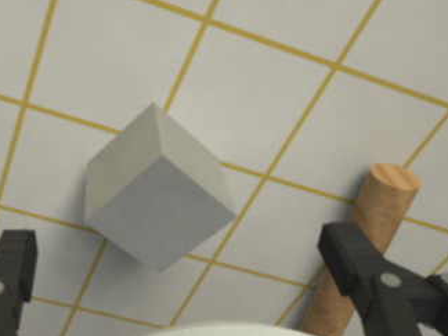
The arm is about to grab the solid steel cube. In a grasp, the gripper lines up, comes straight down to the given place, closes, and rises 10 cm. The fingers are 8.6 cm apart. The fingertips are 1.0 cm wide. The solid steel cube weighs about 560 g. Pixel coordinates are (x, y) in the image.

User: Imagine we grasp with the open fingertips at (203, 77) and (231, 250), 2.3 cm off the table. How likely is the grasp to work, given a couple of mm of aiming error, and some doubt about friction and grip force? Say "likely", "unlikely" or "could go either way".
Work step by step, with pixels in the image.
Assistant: Way in: clear.
The fingers overlap it by 1.8 cm from their tips.
They meet a corner or a slope.
That's too steep for friction to hold.
Answer: unlikely
